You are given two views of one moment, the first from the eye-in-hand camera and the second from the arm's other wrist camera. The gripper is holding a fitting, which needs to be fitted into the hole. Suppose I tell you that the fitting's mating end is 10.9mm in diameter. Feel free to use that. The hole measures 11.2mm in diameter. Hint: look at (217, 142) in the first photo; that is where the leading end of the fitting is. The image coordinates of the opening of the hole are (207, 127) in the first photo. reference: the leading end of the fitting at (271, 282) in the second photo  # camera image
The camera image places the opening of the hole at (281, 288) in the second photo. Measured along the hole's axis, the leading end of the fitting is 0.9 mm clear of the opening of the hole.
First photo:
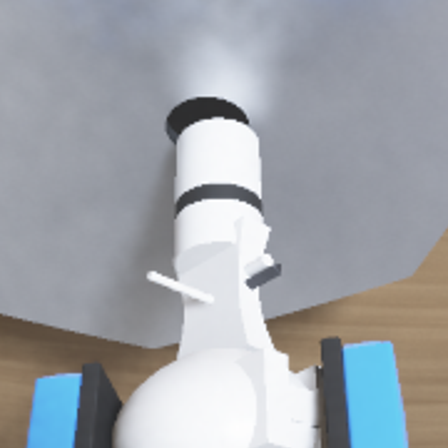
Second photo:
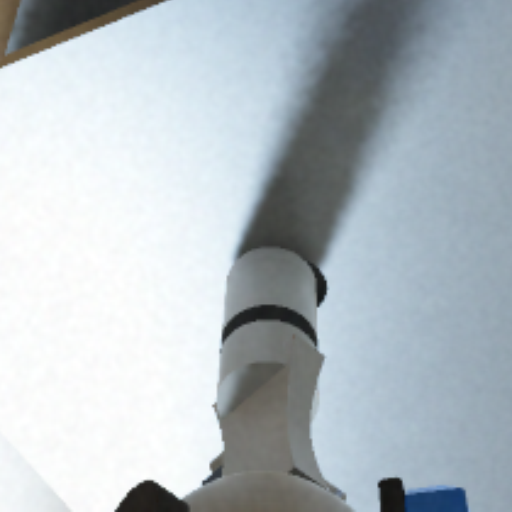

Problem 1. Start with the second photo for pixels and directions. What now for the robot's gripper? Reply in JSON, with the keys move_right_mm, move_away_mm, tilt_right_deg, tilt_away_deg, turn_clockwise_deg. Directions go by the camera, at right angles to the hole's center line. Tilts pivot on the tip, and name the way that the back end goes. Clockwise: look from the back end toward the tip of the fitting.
{"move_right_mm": 1.3, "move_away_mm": 2.0, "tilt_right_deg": 1, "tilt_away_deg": 8, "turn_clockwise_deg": 0}
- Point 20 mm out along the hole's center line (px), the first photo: (204, 242)
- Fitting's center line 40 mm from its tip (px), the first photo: (223, 421)
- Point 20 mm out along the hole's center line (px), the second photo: (283, 433)
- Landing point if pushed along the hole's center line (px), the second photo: (271, 276)
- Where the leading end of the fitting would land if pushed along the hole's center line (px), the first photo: (217, 137)
